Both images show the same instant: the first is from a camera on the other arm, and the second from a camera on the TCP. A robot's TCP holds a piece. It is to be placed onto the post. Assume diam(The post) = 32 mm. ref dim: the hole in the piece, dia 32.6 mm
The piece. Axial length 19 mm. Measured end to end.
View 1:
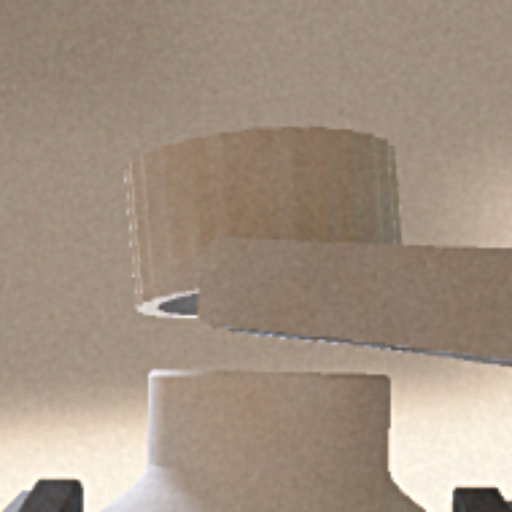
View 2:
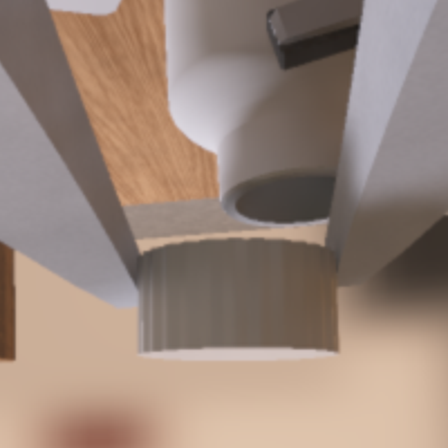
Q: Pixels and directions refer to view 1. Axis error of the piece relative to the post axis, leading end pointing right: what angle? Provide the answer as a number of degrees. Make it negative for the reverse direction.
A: 6

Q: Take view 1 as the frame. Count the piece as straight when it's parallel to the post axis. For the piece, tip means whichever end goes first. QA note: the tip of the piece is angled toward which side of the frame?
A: Right

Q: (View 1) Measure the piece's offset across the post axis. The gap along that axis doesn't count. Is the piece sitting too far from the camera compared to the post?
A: Yes

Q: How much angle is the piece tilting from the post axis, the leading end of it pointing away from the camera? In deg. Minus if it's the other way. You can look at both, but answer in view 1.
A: -3

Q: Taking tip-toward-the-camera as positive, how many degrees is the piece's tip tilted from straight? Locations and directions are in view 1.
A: 3 degrees
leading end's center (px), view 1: [271, 299]
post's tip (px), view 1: [269, 373]
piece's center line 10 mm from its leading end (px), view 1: [265, 229]
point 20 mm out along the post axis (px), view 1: [272, 219]
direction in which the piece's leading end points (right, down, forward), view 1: [0.08, 1.00, 0.04]
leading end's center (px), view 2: [235, 258]
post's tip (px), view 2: [301, 201]
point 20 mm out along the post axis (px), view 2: [310, 299]
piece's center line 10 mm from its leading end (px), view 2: [236, 308]
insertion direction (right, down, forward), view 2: [-0.04, -0.96, 0.27]
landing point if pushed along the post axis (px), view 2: [232, 207]
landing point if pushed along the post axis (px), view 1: [269, 374]

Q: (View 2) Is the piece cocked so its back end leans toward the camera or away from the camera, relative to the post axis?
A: away

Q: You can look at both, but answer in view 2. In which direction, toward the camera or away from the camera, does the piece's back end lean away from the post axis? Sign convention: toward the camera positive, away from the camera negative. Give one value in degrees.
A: -6
